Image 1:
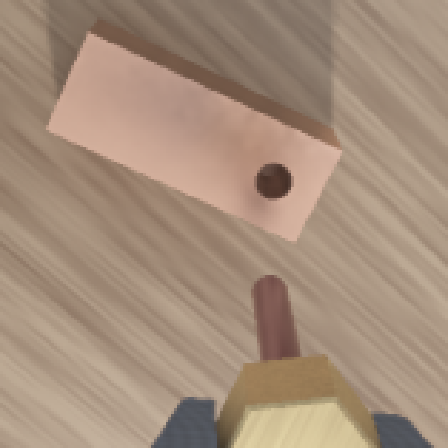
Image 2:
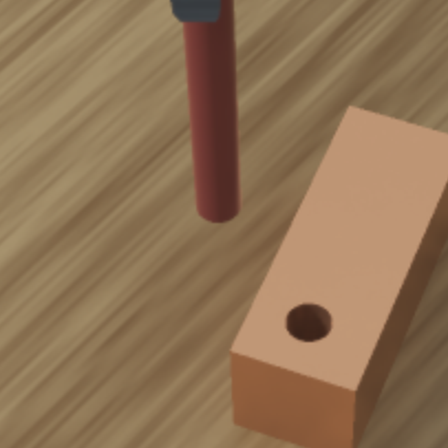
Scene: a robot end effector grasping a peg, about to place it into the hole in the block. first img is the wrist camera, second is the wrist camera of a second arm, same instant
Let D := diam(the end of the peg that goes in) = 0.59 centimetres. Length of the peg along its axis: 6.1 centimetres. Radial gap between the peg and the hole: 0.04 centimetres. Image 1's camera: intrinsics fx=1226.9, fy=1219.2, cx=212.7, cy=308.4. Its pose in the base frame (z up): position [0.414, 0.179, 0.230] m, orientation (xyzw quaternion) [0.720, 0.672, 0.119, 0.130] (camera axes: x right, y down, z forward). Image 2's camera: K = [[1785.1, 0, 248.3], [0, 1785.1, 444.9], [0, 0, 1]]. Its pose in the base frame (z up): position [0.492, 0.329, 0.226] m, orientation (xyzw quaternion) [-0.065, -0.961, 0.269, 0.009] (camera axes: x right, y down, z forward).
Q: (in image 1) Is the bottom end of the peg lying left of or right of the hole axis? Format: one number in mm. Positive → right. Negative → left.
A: -3
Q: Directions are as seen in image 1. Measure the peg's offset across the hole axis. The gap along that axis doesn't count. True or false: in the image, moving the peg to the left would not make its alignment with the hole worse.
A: False
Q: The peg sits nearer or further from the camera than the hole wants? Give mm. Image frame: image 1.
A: Further, 11 mm.
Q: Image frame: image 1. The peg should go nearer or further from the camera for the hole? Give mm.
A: Nearer, 11 mm.
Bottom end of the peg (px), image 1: (269, 292)
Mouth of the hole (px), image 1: (273, 181)
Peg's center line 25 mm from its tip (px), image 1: (279, 351)
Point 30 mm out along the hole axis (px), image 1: (282, 230)
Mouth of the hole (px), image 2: (308, 322)
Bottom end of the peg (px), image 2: (218, 204)
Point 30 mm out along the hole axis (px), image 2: (311, 185)
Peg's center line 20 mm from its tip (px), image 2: (213, 100)
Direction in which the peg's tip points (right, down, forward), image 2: [0.02, 0.50, 0.86]
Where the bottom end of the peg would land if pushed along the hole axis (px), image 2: (224, 318)
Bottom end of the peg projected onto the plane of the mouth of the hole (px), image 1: (264, 245)
